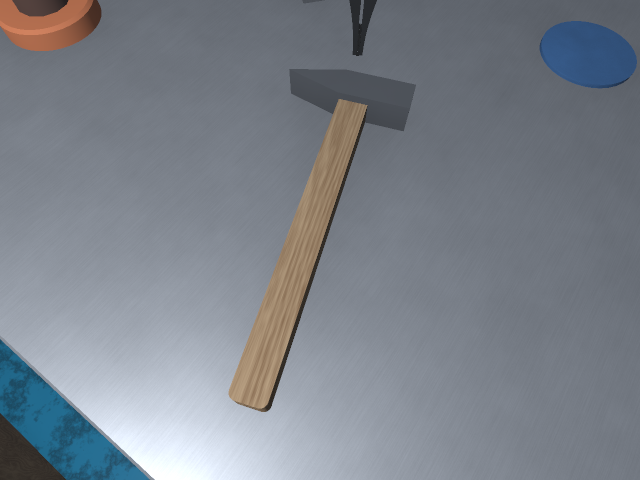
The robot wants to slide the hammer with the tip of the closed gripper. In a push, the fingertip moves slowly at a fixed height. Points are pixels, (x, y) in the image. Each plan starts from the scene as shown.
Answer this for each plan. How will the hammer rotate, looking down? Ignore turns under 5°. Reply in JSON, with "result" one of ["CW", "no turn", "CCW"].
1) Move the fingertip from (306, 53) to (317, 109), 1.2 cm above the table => {"result": "CCW"}
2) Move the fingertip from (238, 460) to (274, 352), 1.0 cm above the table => {"result": "no turn"}
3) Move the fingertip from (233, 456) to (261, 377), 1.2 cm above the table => {"result": "no turn"}
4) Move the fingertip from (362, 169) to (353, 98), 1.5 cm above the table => {"result": "CW"}
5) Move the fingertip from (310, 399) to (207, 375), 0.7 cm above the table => {"result": "CW"}
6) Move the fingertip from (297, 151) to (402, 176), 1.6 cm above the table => {"result": "CCW"}
